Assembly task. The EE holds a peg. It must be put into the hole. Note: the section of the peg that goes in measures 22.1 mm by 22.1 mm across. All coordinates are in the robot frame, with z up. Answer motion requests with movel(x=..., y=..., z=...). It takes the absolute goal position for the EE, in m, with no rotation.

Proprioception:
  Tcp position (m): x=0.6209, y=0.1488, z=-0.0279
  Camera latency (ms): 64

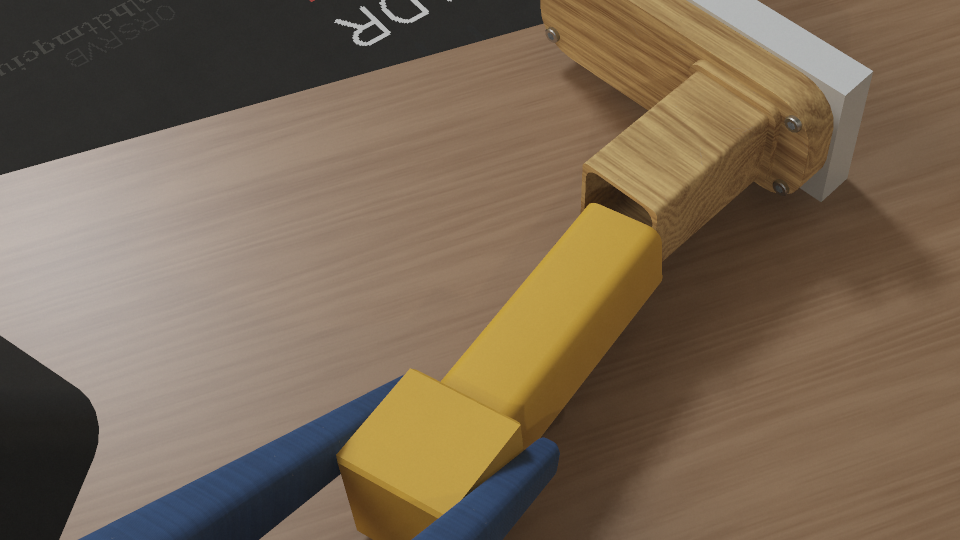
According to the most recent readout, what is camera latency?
64 ms
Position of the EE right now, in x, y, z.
x=0.6209, y=0.1488, z=-0.0279
